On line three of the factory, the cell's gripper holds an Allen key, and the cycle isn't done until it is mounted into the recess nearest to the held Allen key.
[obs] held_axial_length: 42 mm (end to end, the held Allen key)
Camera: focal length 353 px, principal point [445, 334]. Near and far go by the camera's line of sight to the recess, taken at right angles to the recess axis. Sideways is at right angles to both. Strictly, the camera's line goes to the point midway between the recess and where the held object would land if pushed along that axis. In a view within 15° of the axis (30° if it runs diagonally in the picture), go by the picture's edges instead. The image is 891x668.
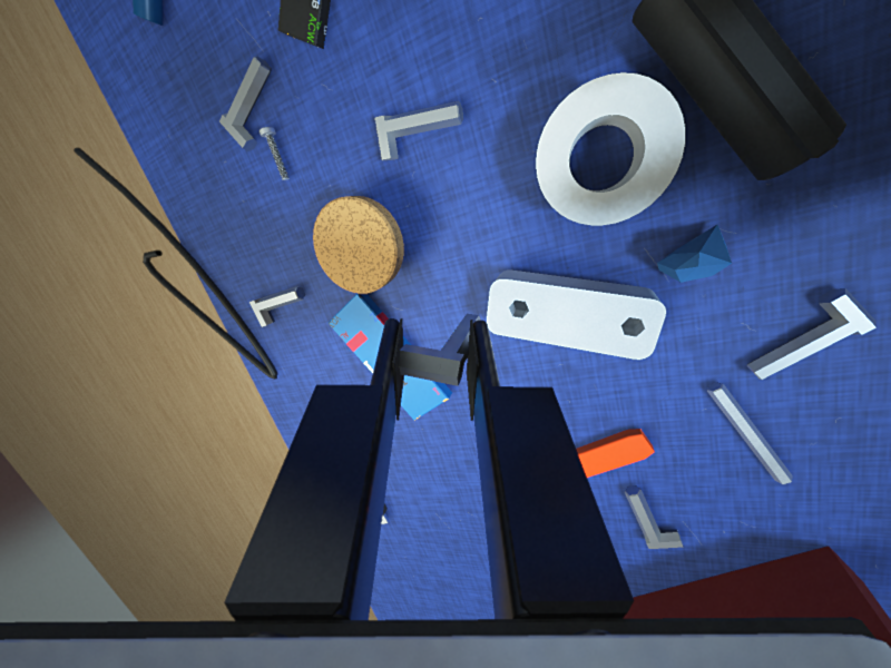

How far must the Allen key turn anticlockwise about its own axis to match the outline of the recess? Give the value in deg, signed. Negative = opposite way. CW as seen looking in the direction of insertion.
0

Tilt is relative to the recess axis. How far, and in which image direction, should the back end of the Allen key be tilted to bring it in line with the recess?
2° to the left

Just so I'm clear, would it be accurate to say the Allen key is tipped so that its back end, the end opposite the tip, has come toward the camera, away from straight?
Yes

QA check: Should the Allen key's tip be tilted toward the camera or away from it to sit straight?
The tip should be tilted 3° toward the camera.

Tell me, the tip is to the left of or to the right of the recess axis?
Left

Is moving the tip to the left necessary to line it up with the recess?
No

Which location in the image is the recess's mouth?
[518, 309]

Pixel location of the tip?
[472, 323]

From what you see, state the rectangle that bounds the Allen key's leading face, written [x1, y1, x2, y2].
[462, 314, 481, 332]

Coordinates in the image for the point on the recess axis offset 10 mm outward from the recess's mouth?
[515, 316]

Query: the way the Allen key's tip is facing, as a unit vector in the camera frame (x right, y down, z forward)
[0.27, -0.36, 0.89]

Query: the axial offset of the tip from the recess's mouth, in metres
0.0363 m

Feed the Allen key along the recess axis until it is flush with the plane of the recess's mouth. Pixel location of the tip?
[491, 296]

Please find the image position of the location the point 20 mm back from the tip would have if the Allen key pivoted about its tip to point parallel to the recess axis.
[456, 345]
